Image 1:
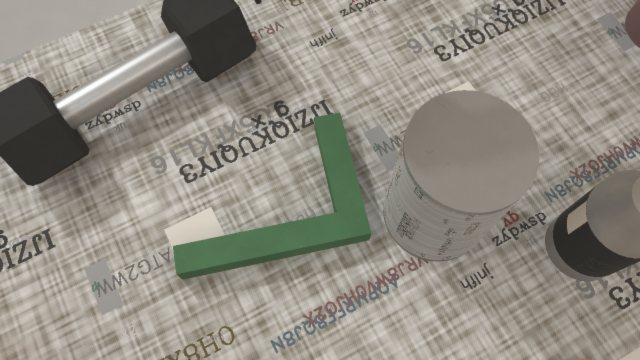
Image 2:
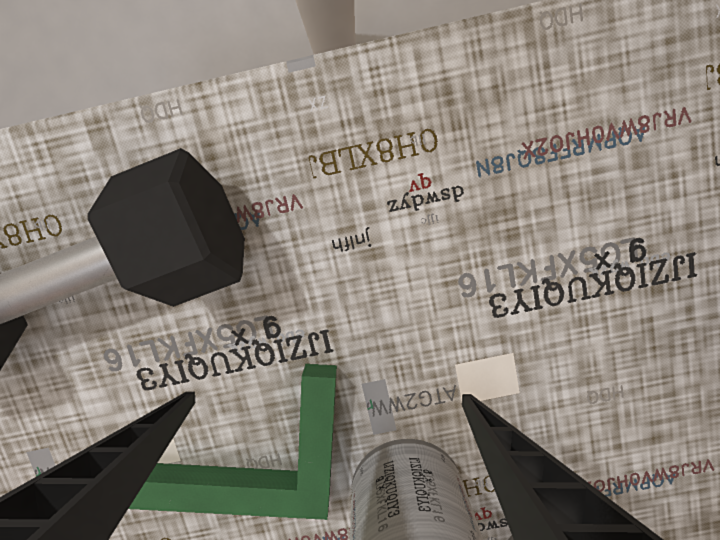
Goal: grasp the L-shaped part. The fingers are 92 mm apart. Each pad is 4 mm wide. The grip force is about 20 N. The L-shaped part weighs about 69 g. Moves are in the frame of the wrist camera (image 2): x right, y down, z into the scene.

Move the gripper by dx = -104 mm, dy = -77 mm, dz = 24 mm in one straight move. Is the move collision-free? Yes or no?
Yes

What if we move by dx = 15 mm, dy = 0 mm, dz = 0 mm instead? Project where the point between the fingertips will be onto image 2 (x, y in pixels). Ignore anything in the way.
[371, 398]

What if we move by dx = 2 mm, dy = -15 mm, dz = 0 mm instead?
[335, 355]

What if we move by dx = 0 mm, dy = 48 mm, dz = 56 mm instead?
[337, 463]

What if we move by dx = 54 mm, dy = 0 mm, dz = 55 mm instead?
[450, 362]

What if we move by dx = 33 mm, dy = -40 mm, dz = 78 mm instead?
[401, 277]

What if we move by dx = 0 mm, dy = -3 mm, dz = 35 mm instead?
[334, 365]

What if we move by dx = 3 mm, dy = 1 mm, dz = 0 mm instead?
[336, 400]

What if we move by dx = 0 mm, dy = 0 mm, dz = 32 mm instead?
[334, 374]
